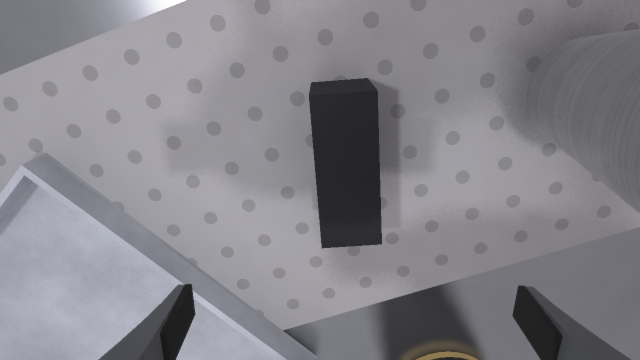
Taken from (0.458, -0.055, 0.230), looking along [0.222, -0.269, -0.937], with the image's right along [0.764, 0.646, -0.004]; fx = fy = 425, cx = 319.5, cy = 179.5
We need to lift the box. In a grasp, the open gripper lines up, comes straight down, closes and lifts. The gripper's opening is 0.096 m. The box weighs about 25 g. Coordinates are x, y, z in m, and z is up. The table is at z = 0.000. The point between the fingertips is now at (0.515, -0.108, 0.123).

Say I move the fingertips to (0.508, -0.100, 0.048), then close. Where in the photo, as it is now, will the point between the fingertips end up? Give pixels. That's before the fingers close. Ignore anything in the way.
(341, 178)

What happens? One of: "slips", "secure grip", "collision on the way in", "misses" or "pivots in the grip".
misses

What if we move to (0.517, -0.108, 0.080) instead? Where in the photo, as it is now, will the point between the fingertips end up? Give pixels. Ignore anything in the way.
(349, 235)

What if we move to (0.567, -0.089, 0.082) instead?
(472, 276)

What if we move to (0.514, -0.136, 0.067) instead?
(300, 259)

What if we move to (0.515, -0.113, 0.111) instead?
(340, 287)

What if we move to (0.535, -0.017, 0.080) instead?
(560, 87)
